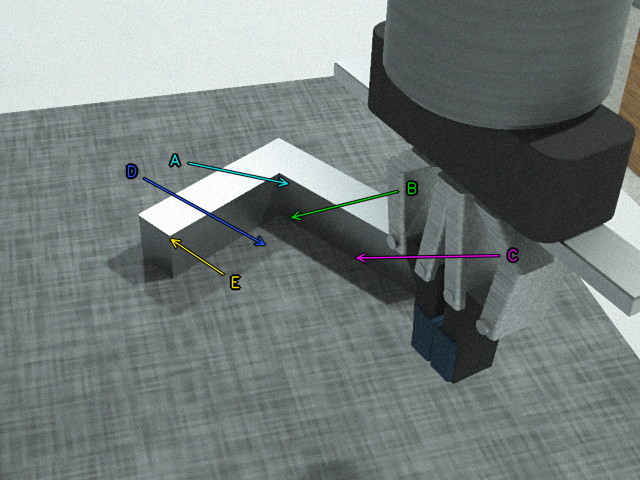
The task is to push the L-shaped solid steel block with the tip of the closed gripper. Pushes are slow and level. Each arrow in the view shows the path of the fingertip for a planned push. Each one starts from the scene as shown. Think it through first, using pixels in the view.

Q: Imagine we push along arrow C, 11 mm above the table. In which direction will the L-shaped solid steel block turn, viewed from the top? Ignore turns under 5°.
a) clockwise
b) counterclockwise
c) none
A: Center of mass: (293, 213)
Path: (498, 255) to (357, 257)
Looking along the push, its line passes 33 mm left of the center of mass.
Pushing on the left turns it clockwise.
Answer: a

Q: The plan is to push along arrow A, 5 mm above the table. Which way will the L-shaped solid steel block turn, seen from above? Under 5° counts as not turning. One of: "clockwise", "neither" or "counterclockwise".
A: Center of mass: (293, 213)
Path: (188, 163) to (287, 183)
Looking along the push, its line passes 33 mm left of the center of mass.
Pushing on the left turns it clockwise.
Answer: clockwise

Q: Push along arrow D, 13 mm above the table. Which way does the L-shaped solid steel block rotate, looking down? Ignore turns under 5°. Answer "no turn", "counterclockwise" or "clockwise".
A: Center of mass: (293, 213)
Path: (144, 178) to (264, 244)
Looking along the push, its line passes 28 mm right of the center of mass.
Pushing on the right turns it counterclockwise.
Answer: counterclockwise
